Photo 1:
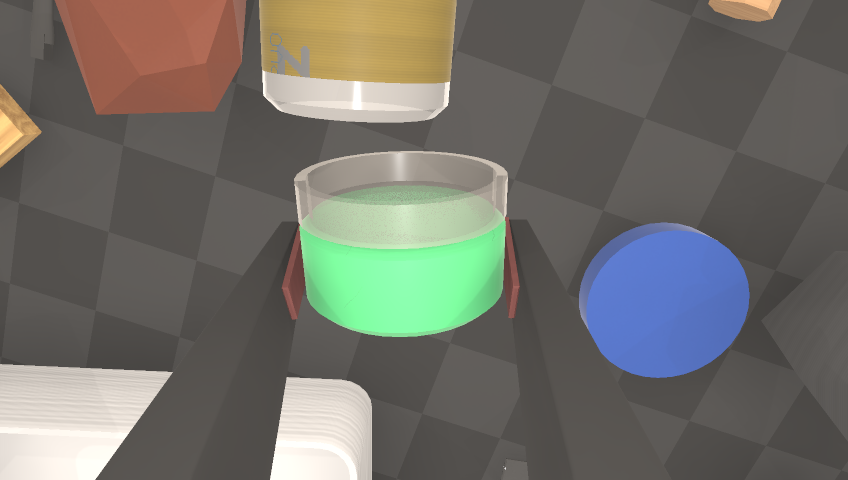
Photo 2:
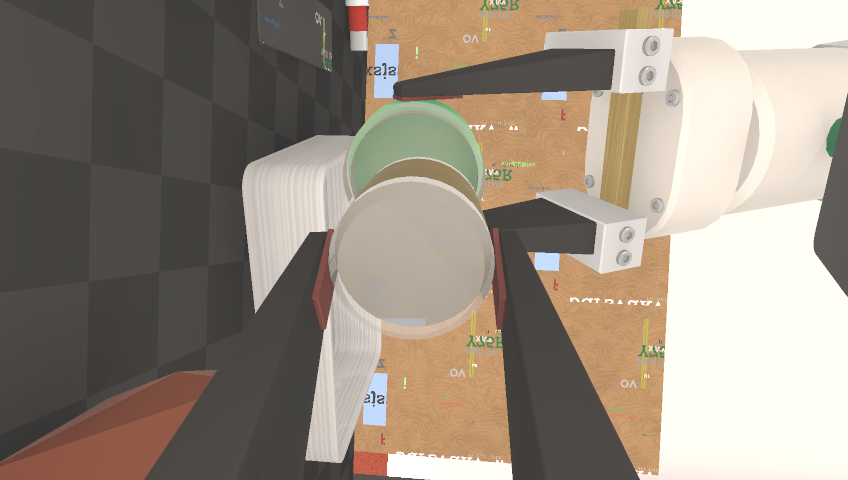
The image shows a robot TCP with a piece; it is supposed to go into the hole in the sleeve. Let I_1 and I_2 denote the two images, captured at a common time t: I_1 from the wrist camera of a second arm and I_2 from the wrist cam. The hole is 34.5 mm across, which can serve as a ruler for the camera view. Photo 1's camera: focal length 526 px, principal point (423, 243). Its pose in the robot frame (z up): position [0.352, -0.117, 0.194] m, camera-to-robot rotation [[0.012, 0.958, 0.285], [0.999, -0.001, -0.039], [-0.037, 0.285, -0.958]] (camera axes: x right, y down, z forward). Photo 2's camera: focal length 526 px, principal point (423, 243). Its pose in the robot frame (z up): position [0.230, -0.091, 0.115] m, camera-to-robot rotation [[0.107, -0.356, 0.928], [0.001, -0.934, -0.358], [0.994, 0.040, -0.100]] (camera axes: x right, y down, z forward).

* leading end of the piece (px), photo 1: (357, 110)
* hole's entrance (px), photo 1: (401, 173)
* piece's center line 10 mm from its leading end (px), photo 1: (358, 48)
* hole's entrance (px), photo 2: (414, 178)
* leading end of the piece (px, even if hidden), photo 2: (419, 217)
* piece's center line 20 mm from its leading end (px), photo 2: (415, 238)
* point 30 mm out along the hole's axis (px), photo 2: (409, 212)
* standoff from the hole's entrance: 12 mm
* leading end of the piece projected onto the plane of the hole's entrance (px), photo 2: (420, 203)
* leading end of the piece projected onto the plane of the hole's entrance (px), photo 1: (361, 175)

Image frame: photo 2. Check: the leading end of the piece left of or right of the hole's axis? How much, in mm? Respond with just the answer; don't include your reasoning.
2 mm right

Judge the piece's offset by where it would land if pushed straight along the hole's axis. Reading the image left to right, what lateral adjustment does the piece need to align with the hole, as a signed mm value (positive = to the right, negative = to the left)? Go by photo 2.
-2 mm

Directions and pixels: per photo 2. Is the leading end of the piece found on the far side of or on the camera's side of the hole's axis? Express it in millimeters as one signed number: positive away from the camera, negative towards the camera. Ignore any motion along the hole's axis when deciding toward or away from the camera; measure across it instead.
7

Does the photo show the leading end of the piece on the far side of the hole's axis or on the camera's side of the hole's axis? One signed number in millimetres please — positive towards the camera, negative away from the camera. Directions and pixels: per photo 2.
-7

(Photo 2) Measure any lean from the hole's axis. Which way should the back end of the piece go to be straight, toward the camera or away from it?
Away from the camera, by 4°.

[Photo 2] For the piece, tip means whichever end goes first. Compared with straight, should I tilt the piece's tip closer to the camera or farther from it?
Closer to the camera.

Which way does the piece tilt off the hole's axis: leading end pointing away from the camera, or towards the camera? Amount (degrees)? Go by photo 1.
1° towards

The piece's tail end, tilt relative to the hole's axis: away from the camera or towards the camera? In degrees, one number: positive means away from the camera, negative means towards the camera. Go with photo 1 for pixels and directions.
1

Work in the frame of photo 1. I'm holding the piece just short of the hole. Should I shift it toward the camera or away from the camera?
I should shift it away from the camera.

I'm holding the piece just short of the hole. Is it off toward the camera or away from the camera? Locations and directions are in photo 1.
It's off toward the camera.
